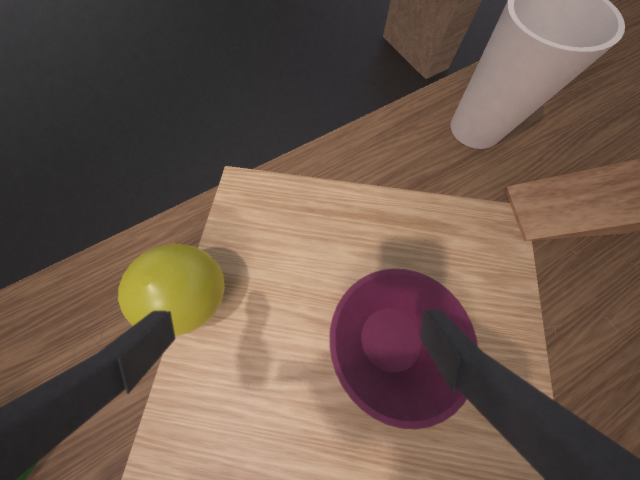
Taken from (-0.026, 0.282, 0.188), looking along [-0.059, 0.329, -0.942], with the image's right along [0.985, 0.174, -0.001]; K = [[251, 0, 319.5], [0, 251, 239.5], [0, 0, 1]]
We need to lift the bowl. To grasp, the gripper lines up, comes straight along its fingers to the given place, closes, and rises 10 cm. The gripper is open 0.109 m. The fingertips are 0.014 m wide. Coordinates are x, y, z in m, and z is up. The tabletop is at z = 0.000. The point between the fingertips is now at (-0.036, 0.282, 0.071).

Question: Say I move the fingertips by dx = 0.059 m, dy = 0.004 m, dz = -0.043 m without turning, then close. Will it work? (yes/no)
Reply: yes

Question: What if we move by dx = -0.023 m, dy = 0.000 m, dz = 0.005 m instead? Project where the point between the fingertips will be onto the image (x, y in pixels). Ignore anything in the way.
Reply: (244, 314)

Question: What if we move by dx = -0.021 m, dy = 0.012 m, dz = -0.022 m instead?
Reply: (267, 294)

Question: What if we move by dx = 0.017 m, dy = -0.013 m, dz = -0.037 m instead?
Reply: (327, 355)

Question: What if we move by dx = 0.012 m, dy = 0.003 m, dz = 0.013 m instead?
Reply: (326, 322)
